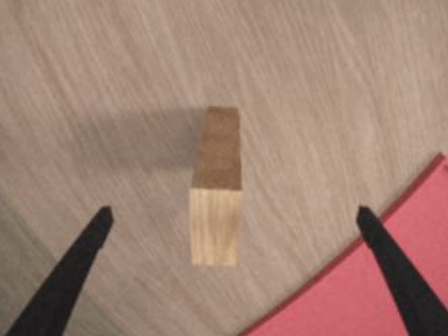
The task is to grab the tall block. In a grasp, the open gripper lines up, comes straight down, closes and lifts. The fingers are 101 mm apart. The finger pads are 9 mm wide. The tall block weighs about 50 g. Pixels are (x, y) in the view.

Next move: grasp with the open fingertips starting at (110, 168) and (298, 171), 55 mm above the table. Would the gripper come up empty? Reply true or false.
false
